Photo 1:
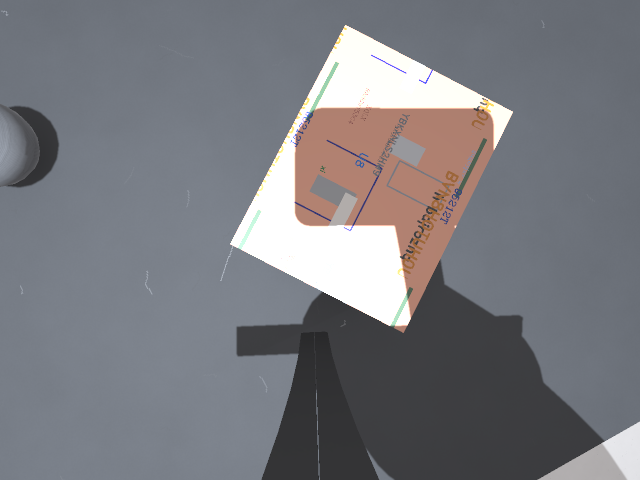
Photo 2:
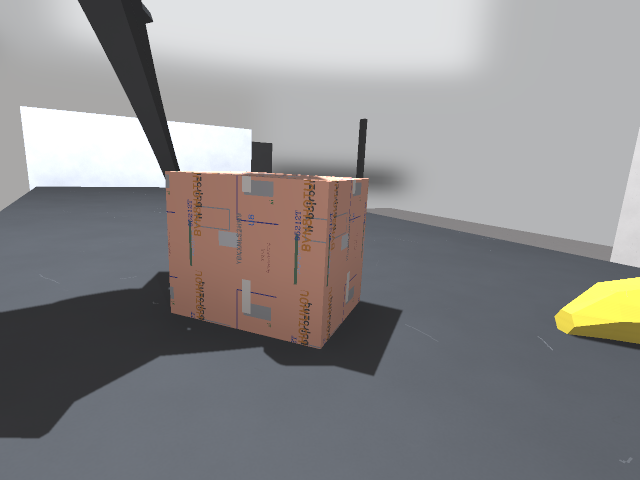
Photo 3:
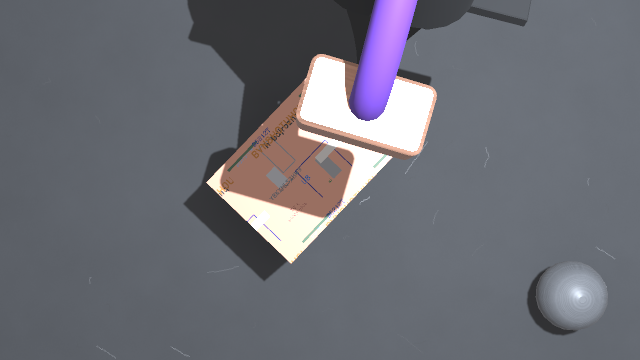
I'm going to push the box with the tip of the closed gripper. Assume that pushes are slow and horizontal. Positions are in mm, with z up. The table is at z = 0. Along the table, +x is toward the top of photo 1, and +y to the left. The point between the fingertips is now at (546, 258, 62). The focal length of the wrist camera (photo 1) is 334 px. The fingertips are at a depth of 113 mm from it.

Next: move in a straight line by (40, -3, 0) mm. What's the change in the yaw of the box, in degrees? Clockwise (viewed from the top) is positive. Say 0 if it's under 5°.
10

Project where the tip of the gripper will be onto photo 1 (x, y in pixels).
(323, 222)
